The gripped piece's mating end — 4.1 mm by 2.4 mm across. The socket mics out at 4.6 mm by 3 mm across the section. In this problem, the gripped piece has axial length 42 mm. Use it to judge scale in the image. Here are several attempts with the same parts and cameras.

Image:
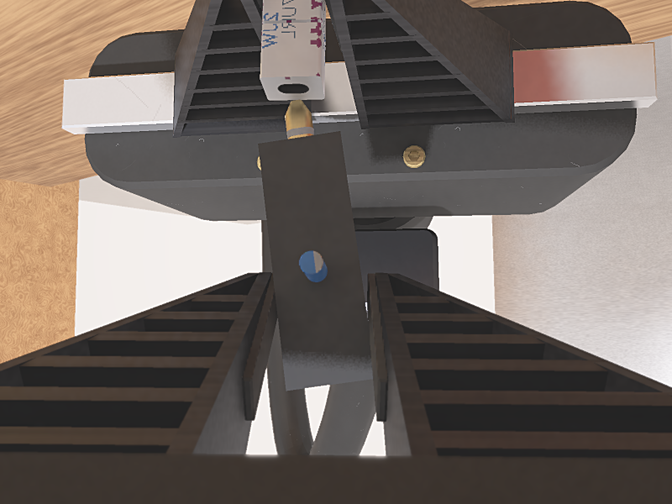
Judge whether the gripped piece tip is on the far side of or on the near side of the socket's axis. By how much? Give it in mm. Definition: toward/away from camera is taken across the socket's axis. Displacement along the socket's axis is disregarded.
Far side, 3.5 mm
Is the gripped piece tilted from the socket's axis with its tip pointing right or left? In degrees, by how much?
Left, 8°
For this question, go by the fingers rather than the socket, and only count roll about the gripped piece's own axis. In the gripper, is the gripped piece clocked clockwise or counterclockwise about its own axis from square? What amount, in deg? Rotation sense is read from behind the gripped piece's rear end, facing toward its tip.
Counterclockwise, 3°
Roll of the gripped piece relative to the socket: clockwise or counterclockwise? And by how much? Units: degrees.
0°
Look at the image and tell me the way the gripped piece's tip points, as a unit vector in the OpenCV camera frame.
[-0.13, -0.97, 0.21]
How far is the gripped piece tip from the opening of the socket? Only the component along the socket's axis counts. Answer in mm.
0.3 mm

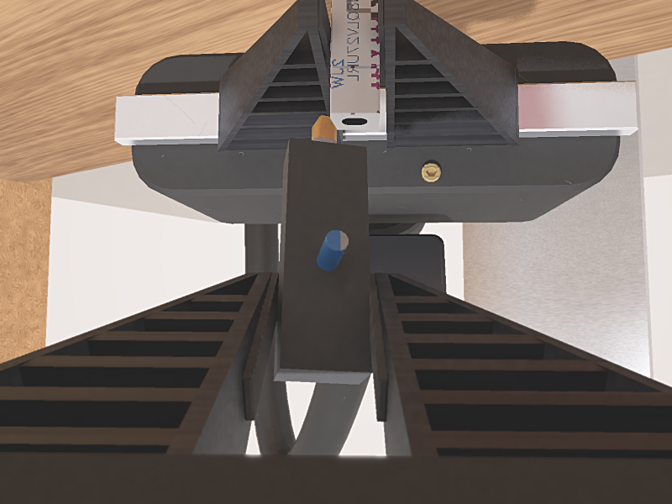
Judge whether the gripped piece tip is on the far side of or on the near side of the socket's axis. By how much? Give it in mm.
Near side, 8.2 mm
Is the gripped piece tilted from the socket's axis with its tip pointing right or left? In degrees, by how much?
0°
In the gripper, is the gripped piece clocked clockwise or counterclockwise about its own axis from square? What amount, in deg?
Clockwise, 12°
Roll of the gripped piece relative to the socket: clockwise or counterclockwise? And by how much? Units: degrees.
Clockwise, 12°
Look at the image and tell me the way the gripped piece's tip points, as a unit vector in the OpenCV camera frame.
[0.00, -0.91, 0.42]
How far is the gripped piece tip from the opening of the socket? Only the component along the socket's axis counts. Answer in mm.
3.1 mm

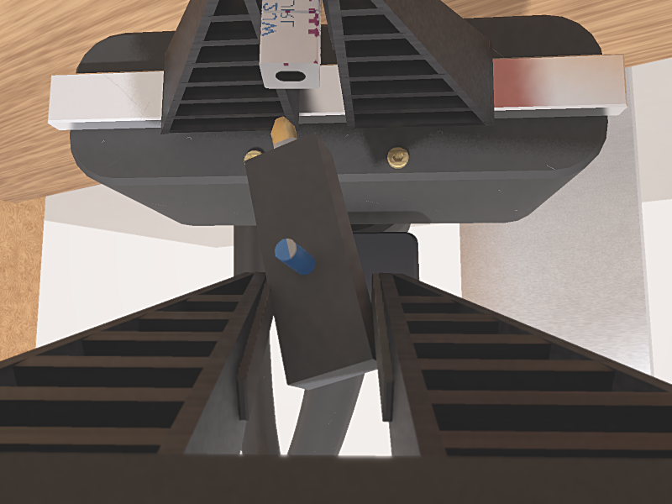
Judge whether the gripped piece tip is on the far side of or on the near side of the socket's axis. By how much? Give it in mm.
Far side, 7.0 mm
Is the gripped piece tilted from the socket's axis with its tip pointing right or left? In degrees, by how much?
Left, 12°
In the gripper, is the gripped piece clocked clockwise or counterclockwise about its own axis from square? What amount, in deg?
Counterclockwise, 20°
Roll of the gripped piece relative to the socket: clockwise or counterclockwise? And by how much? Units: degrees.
Counterclockwise, 19°
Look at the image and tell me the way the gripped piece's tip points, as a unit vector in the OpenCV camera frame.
[-0.22, -0.90, 0.39]
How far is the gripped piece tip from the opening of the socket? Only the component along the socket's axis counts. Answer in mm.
3.7 mm

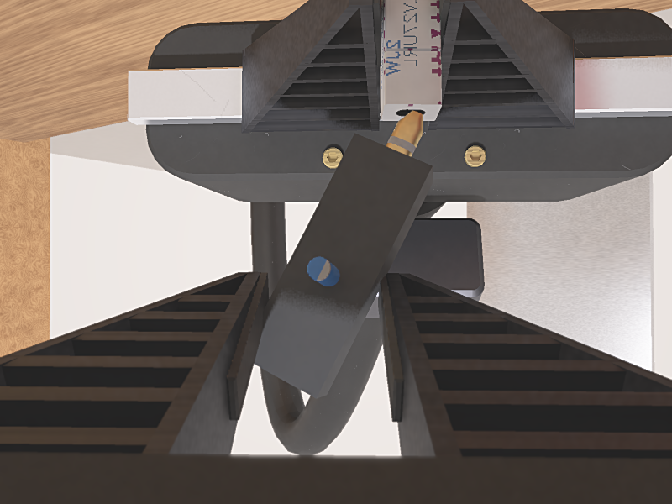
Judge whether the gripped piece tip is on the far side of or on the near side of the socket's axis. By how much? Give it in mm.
Near side, 5.6 mm
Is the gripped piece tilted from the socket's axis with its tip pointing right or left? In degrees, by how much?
Right, 26°
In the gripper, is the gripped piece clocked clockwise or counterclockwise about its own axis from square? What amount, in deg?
Counterclockwise, 11°
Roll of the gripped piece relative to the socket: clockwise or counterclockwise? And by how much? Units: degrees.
Counterclockwise, 10°
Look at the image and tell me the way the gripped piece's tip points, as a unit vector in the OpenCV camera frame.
[0.45, -0.89, 0.08]
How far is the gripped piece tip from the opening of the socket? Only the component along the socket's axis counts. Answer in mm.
2.2 mm

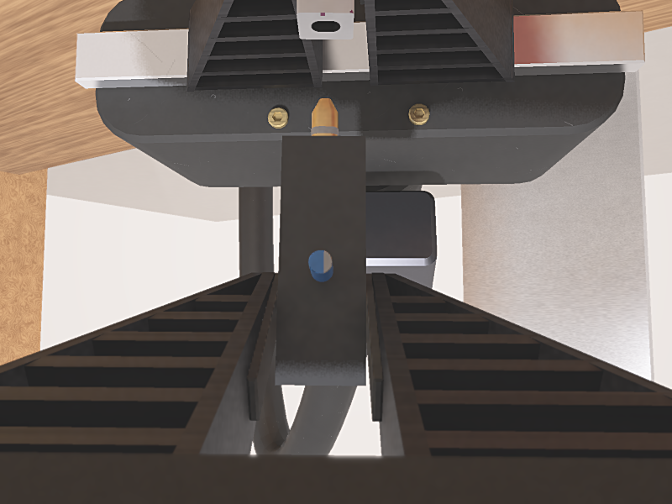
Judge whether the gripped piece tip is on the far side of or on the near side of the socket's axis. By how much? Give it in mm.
Near side, 0.1 mm
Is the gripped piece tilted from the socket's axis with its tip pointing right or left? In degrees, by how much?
0°
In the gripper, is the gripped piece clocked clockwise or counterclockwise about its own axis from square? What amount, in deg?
0°
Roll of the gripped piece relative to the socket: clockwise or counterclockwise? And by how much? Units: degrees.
0°
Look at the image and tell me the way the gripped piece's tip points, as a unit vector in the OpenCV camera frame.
[0.01, -0.98, 0.20]
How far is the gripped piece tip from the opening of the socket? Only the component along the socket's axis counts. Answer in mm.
12.5 mm

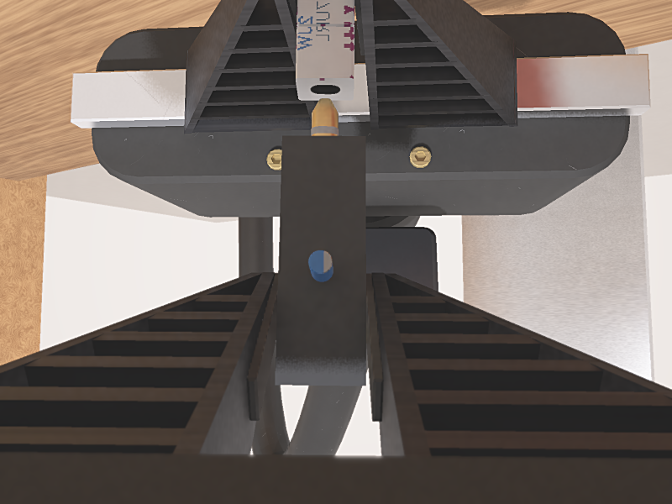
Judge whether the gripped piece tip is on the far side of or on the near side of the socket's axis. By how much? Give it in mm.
0.0 mm
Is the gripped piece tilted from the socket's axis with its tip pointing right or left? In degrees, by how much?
0°
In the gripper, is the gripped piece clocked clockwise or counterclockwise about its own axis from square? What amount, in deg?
0°
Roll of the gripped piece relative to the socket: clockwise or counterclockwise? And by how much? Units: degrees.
0°
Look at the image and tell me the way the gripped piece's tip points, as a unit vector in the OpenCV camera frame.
[0.01, -0.98, 0.20]
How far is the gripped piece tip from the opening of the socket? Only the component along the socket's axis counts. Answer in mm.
1.7 mm

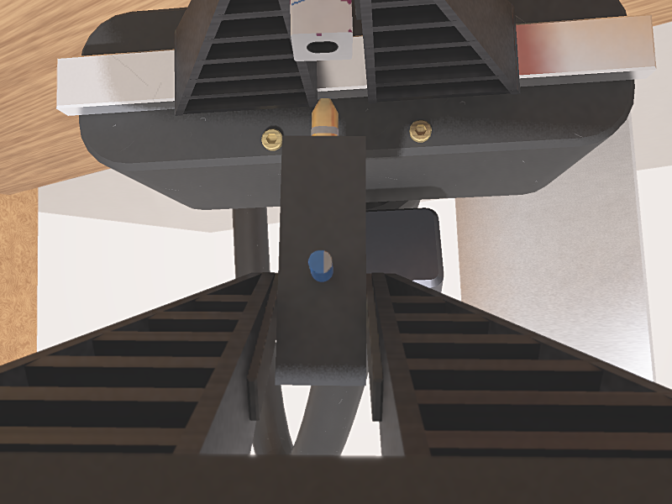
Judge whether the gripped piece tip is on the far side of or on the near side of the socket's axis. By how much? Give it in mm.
Far side, 5.6 mm
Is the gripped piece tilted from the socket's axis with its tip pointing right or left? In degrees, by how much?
Right, 2°
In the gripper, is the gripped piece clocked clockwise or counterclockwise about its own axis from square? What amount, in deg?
0°
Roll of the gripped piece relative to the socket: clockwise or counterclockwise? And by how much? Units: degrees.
0°
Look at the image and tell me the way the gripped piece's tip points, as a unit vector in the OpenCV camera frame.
[0.01, -0.98, 0.20]
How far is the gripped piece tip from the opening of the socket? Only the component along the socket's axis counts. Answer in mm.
5.5 mm

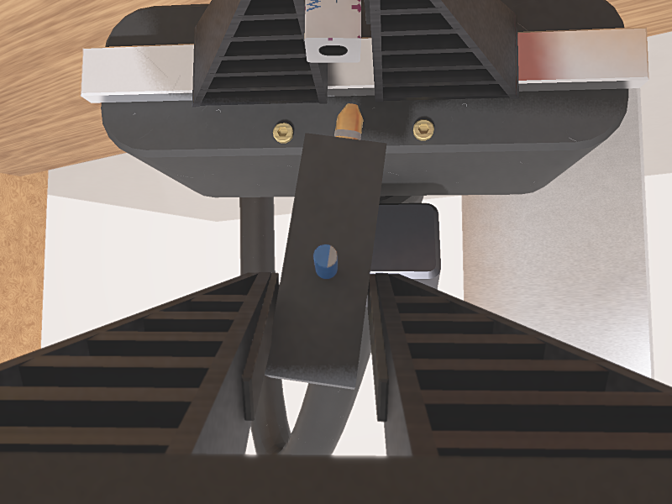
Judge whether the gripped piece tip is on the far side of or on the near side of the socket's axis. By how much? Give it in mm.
Far side, 0.2 mm
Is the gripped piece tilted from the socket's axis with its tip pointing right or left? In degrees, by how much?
Right, 8°
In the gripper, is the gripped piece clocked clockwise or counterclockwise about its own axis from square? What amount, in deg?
0°
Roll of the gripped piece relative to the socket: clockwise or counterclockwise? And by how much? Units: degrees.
0°
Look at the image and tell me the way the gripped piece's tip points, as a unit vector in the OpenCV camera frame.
[0.14, -0.96, 0.26]
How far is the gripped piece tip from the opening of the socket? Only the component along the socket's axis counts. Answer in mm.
9.2 mm
